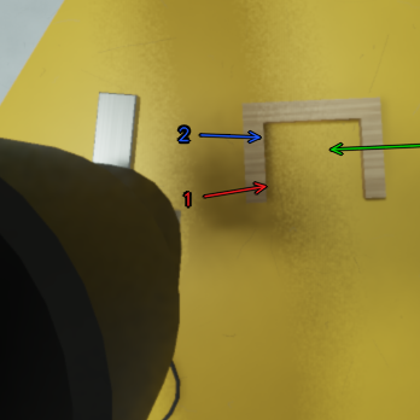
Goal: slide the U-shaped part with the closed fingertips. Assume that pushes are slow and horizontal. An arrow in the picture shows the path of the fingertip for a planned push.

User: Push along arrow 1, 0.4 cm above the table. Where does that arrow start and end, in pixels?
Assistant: From [204, 196] to [265, 186]

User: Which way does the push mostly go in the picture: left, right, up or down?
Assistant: right

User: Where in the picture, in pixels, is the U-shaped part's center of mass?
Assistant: [312, 137]

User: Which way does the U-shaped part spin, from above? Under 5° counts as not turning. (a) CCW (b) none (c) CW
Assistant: a
